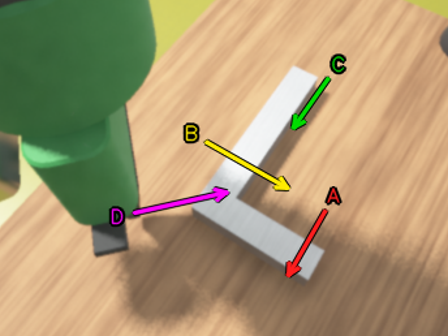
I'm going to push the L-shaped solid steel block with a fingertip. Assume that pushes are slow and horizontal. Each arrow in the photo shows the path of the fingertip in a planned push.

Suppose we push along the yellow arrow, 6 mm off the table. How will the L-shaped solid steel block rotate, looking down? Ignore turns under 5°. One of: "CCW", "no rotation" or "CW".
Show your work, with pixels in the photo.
The push goes from (206, 142) to (287, 188).
In the photo, it goes mostly right.
The center of mass is at (261, 172).
The push's line passes through the center of mass.
Pushing right, through the center of mass, slides it with almost no turn.
Answer: no rotation
